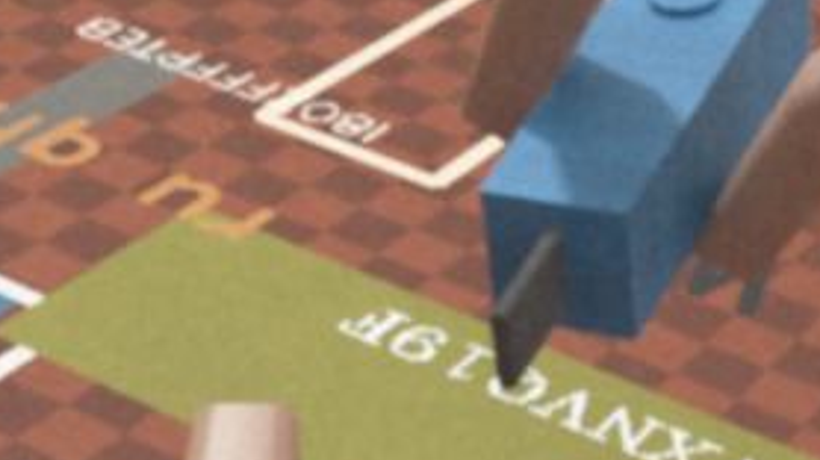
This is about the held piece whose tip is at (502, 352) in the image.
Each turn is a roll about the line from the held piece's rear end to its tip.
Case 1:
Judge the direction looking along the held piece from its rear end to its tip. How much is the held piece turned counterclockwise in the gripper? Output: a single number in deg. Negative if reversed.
-28

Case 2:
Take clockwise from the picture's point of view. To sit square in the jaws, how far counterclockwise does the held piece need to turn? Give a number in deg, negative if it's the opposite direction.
-28

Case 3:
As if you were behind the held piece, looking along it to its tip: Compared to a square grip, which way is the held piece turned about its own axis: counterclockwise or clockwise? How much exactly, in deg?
Clockwise, 28 degrees

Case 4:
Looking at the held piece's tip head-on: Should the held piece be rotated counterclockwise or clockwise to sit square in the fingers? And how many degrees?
Clockwise, 28 degrees
